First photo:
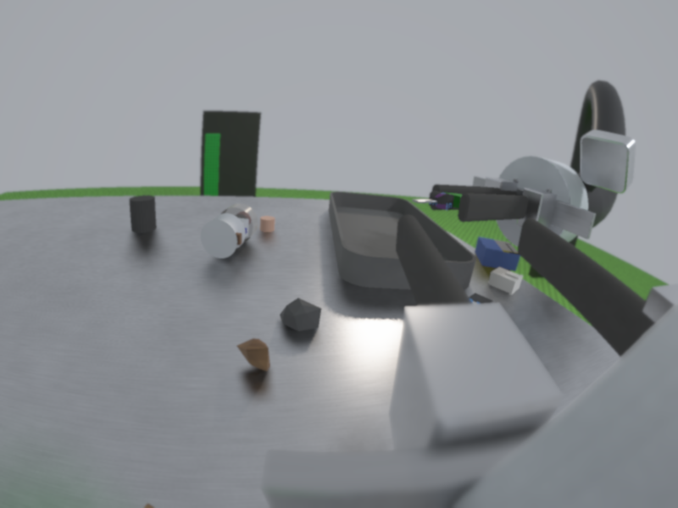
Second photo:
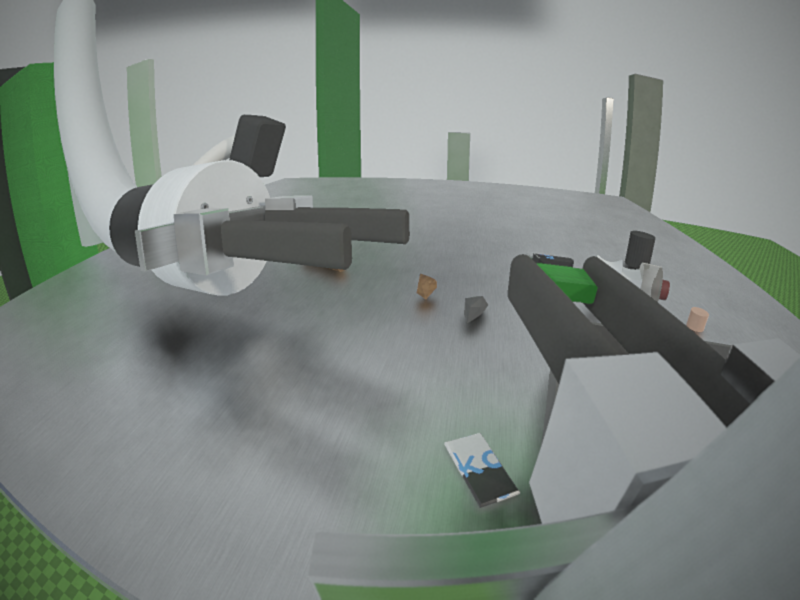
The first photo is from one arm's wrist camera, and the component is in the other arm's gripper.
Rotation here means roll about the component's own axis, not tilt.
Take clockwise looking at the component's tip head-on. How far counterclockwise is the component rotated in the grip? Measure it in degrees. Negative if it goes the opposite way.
5

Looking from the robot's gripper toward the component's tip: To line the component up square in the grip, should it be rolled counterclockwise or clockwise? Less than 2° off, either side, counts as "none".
counterclockwise
